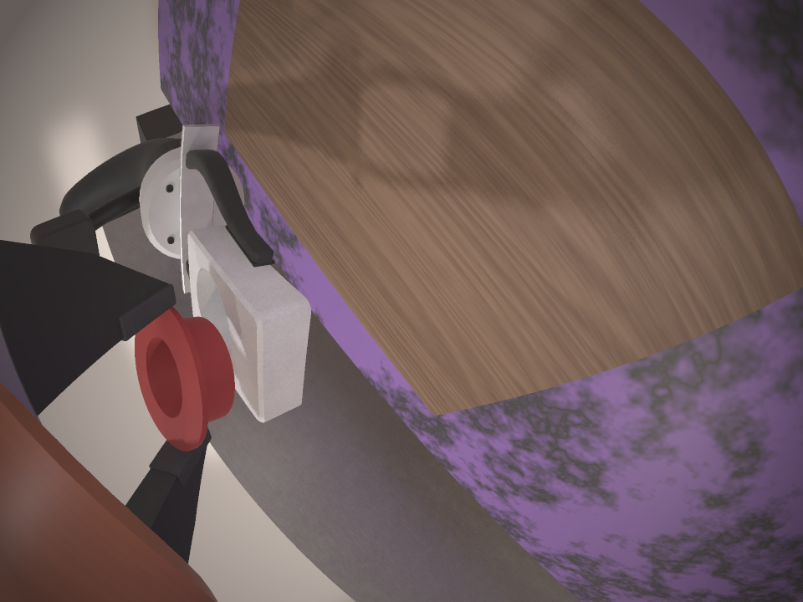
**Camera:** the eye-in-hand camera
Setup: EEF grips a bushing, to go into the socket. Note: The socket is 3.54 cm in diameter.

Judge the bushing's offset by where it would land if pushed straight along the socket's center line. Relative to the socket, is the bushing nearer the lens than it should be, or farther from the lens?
Nearer
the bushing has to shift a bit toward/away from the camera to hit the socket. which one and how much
away, 9 mm
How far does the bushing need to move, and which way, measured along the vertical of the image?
17 mm toward the top
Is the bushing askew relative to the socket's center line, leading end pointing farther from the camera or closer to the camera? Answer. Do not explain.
Farther
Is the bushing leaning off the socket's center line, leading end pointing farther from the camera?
Yes
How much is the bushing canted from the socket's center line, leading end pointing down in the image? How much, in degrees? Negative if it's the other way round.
6.9
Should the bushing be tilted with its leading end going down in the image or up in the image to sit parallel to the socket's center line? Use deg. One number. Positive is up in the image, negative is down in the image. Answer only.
6.9
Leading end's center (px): (203, 368)
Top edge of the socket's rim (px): (199, 269)
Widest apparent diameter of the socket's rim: 96 px
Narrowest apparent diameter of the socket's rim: 25 px
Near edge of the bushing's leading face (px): (232, 364)
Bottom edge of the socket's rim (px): (226, 361)
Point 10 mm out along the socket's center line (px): (187, 322)
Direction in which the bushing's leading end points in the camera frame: [0.42, -0.06, 0.91]
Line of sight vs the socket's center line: 74.6°
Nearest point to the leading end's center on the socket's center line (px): (184, 323)
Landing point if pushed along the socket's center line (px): (232, 357)
